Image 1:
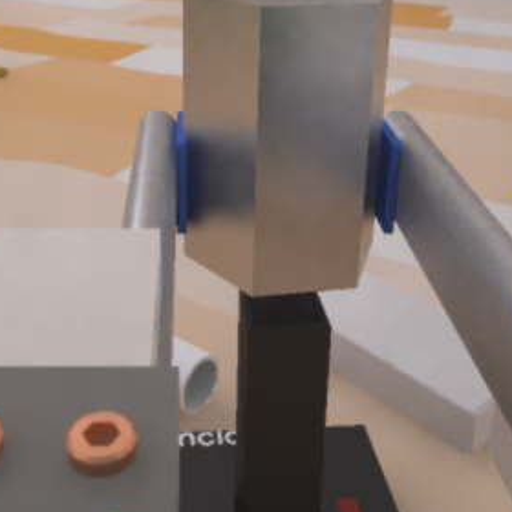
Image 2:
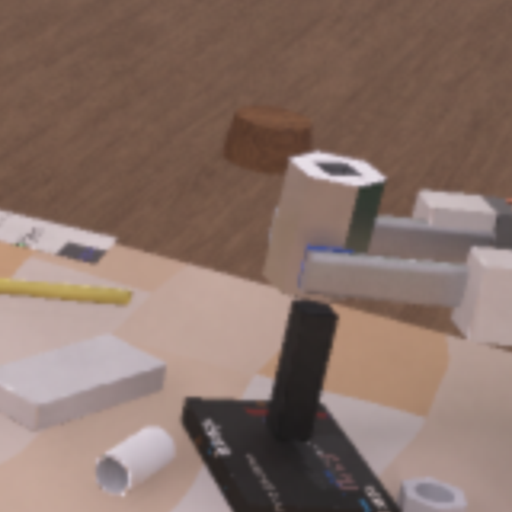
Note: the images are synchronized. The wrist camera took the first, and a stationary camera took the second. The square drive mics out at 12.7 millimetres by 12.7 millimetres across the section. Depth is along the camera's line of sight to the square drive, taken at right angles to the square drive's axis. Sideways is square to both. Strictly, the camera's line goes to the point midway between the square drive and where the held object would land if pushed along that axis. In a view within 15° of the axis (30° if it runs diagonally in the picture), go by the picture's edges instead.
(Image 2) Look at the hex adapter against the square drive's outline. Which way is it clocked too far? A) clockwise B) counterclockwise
B
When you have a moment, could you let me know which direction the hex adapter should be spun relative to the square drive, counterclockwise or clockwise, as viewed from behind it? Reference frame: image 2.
Clockwise
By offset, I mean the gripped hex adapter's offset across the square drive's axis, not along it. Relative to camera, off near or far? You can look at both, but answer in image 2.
Near
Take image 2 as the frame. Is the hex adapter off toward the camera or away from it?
toward
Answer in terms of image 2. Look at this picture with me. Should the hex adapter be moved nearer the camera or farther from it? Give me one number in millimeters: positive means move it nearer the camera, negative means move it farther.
-1.7 mm
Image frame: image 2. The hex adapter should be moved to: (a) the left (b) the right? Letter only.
b
